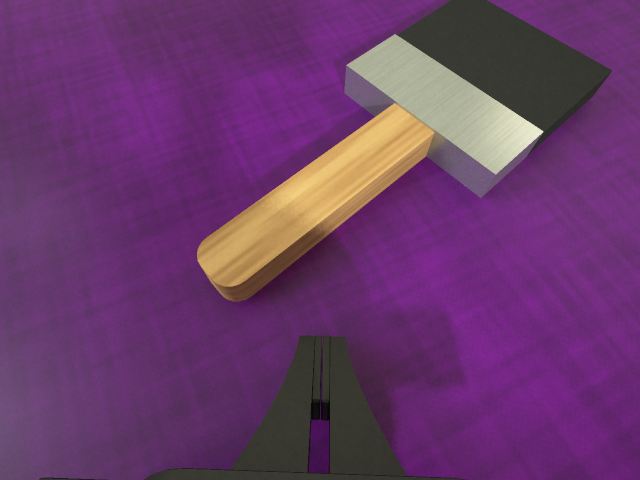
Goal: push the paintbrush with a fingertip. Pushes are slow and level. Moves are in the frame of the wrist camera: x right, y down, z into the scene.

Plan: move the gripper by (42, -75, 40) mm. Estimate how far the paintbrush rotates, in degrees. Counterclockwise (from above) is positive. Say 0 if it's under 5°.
0

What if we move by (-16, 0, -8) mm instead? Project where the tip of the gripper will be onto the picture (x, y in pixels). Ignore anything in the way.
(259, 351)

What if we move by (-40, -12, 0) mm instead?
(174, 297)

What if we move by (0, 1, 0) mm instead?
(322, 347)
